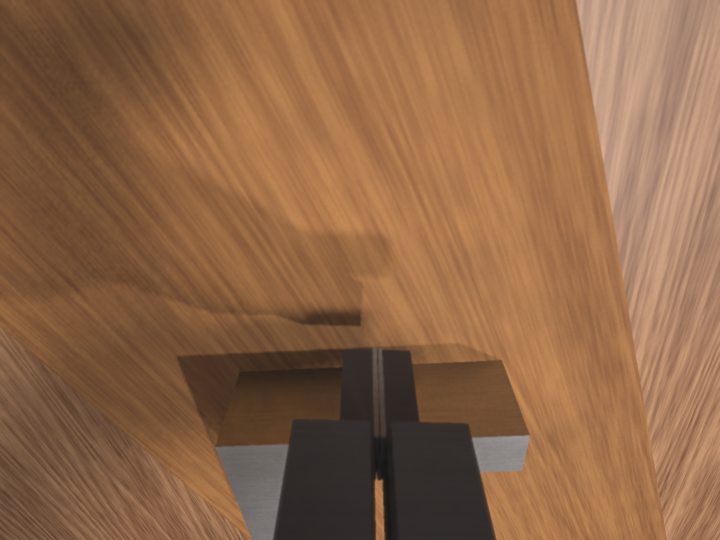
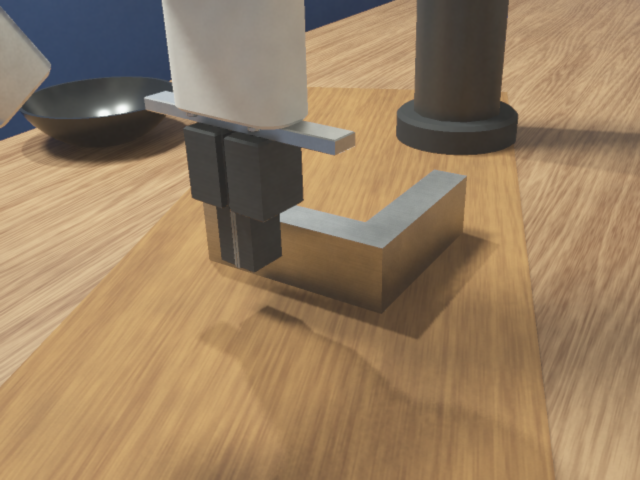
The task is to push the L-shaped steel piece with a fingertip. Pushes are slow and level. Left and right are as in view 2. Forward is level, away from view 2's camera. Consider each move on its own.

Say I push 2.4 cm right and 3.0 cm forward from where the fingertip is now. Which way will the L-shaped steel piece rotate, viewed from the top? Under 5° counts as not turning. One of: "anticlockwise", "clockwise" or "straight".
clockwise

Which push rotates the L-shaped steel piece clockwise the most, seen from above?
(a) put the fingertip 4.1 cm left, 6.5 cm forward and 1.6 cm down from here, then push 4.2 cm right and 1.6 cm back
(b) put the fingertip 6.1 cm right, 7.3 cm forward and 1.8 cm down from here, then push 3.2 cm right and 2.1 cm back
(b)

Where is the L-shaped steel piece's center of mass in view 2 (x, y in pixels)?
(351, 238)

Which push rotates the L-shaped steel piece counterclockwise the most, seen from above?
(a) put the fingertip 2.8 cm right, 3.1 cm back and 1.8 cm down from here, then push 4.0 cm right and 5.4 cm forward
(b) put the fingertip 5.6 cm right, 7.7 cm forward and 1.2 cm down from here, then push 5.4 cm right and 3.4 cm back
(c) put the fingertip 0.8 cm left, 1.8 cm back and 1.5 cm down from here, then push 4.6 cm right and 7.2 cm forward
(a)
